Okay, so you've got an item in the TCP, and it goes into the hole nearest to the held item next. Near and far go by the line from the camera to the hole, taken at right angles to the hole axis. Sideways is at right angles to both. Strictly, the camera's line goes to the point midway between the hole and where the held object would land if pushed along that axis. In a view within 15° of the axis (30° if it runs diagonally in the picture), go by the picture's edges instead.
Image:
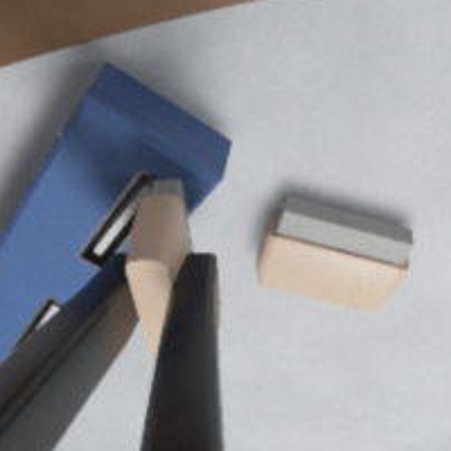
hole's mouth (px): [120, 224]

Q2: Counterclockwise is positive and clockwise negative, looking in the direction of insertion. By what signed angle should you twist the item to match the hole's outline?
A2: -40°

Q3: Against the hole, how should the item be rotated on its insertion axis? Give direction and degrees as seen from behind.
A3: Clockwise 40°
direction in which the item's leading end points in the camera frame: [0.00, -0.70, 0.71]
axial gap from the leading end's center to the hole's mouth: 0.5 mm
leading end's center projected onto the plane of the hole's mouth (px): [178, 235]

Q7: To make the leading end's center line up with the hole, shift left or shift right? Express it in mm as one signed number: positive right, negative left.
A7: -14.1

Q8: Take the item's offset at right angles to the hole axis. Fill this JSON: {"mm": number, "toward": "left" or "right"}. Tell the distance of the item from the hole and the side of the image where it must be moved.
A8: {"mm": 14.1, "toward": "left"}
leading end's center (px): [177, 236]
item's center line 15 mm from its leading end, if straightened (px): [165, 282]
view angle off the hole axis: 45°
